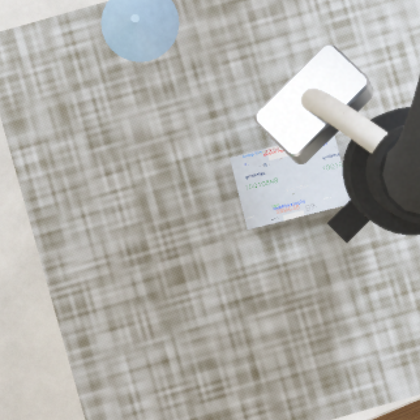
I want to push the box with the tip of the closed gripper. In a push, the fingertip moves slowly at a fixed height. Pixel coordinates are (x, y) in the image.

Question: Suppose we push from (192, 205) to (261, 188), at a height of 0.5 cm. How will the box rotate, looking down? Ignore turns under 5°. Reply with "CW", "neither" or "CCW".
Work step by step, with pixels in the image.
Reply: In the image, it goes mostly right.
The center of mass is at (291, 181).
The push's line passes through the center of mass.
Pushing right, through the center of mass, slides it with almost no turn.
Answer: neither
